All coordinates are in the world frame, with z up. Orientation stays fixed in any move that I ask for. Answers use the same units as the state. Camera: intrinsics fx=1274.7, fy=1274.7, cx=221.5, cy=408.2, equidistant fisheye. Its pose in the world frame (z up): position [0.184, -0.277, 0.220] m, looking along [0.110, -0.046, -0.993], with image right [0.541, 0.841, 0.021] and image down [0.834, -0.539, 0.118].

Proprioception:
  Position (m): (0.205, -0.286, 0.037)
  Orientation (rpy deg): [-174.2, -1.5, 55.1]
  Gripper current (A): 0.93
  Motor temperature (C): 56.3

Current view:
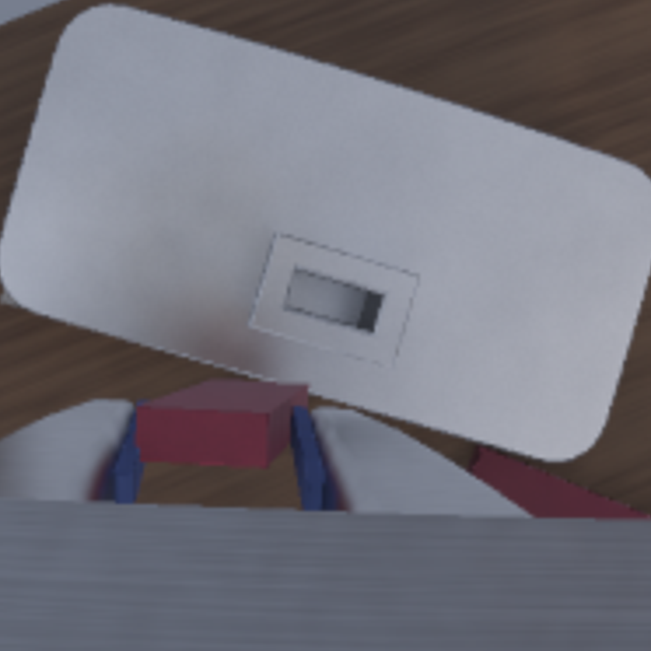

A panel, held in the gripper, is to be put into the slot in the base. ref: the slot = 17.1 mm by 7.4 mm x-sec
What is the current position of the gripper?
(0.205, -0.286, 0.037)
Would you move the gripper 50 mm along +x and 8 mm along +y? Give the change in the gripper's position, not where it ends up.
(0.050, 0.008, 0.000)
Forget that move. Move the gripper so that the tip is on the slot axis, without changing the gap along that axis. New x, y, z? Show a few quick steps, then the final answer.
Now at (0.205, -0.286, 0.037)
Move by (-0.006, 0.021, 0.000)
x: 0.205 - 0.006 = 0.199
y: -0.286 + 0.021 = -0.265
z: 0.037 + 0.000 = 0.037
Answer: (0.199, -0.265, 0.037)
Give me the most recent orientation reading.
[-174.2, -1.5, 55.1]
